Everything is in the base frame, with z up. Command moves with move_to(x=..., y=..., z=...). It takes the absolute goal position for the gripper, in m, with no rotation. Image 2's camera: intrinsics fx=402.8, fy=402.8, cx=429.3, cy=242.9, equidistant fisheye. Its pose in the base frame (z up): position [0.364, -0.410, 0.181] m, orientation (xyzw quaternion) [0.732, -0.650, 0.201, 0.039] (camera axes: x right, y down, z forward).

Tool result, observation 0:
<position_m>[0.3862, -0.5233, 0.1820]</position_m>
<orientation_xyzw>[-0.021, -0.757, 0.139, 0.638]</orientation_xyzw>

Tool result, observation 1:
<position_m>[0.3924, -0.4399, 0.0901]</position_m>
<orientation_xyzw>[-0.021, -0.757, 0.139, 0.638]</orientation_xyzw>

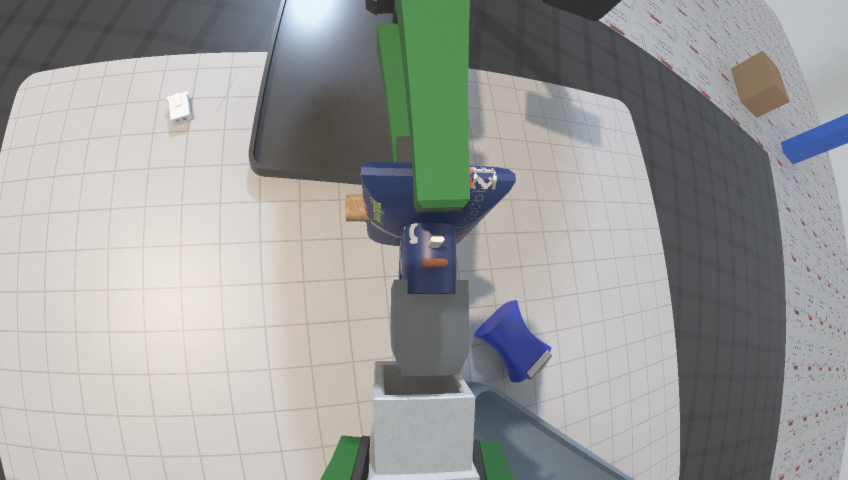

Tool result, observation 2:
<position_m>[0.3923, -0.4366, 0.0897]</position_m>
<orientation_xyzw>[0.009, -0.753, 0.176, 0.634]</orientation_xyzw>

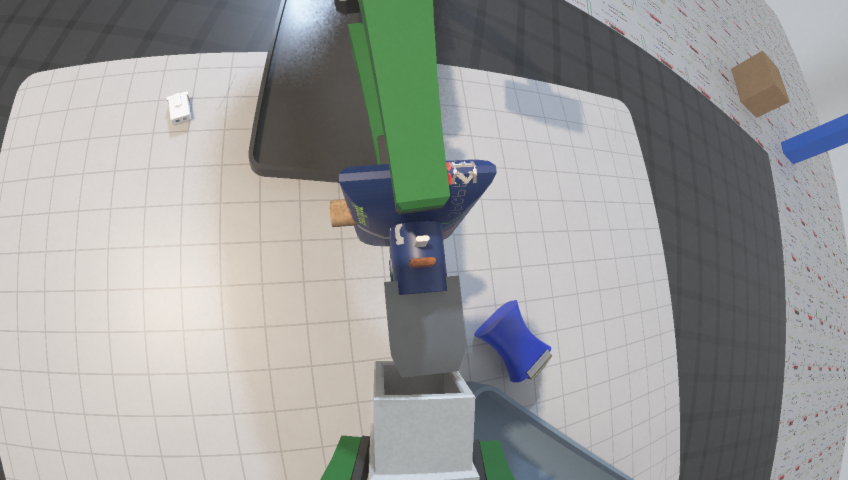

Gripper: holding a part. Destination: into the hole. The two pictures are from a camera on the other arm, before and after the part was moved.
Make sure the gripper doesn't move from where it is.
move_to(x=0.3923, y=-0.4366, z=0.0897)
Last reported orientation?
[0.009, -0.753, 0.176, 0.634]
